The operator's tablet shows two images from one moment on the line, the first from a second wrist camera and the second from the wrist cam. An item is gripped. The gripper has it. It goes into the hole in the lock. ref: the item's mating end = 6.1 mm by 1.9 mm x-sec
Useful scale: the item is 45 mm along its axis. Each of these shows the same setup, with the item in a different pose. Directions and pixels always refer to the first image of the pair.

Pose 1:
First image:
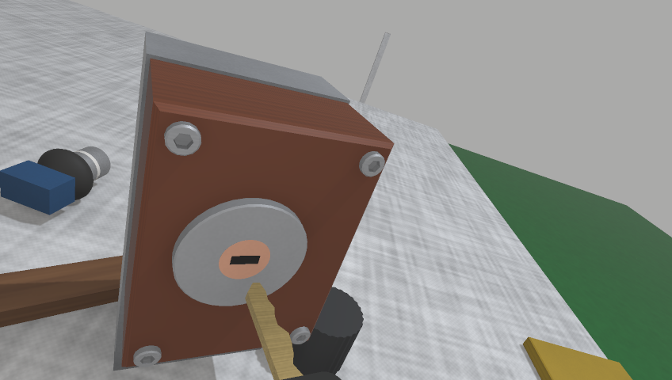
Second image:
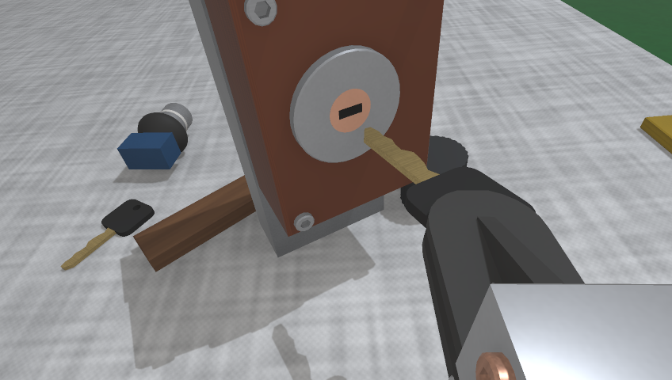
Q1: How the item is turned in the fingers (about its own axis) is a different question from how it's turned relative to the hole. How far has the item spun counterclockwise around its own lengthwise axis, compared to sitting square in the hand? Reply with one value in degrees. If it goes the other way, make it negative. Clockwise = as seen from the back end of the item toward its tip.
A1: 0.0
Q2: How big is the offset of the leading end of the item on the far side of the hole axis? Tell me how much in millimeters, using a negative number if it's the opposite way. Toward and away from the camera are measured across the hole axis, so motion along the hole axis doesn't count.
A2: +6
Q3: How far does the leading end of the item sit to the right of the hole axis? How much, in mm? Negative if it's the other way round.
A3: 0
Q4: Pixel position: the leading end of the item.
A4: (254, 285)

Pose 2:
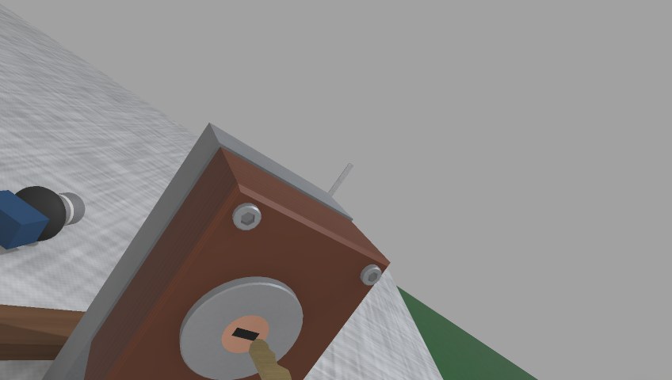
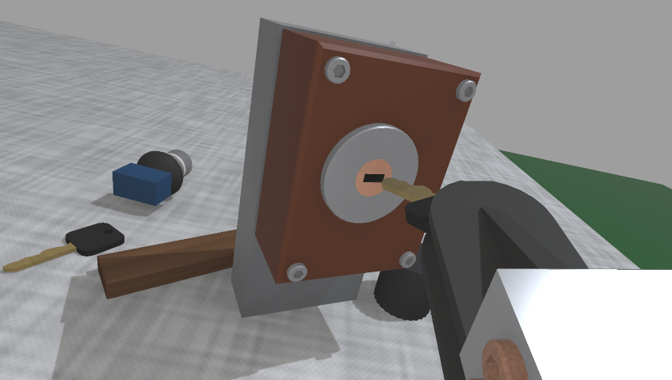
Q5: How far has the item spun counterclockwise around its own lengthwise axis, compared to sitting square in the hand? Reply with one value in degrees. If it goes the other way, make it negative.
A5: +1.1
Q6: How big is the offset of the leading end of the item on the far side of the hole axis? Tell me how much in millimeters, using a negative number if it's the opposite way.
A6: +3
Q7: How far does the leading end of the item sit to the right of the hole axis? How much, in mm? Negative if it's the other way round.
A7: +2
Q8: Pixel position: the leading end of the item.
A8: (258, 342)
